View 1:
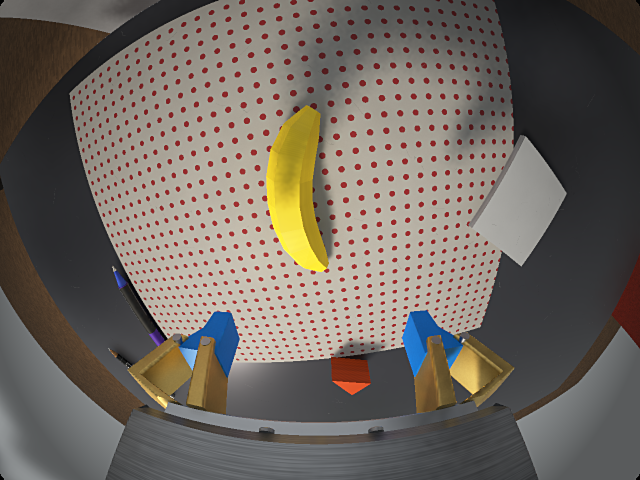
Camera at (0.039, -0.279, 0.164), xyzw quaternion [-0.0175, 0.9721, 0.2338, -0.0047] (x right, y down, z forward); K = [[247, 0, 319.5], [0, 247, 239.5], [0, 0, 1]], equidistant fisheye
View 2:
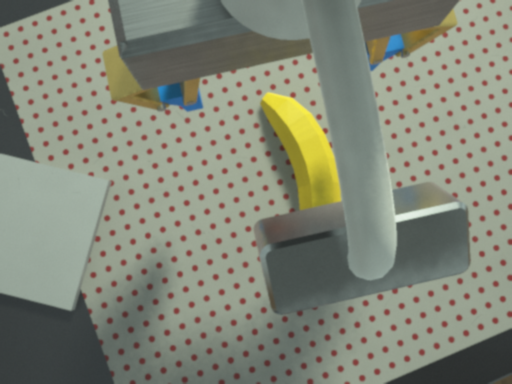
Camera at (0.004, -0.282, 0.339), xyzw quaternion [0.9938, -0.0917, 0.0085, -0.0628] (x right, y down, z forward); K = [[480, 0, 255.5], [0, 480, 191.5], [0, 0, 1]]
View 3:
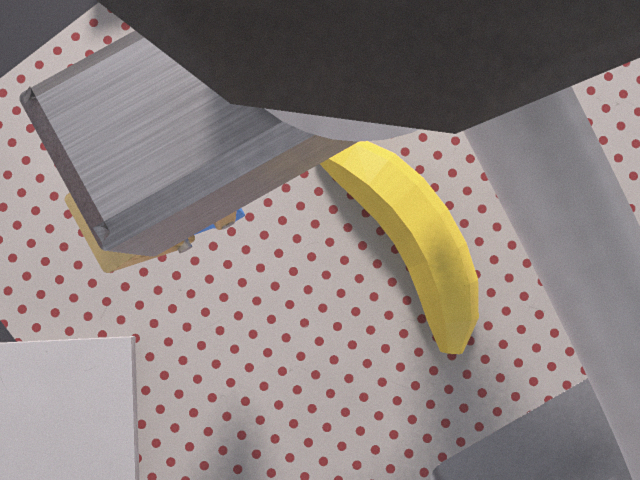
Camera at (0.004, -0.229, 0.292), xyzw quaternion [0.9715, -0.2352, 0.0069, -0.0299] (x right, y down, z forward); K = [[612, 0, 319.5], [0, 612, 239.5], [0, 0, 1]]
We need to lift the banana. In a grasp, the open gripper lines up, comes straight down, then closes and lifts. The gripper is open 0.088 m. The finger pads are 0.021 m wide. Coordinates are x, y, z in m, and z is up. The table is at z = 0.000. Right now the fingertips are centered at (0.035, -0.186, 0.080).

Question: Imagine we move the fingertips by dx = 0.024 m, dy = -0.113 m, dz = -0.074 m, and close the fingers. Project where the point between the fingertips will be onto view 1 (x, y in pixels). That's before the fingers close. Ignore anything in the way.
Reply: (288, 91)

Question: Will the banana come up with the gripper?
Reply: No.
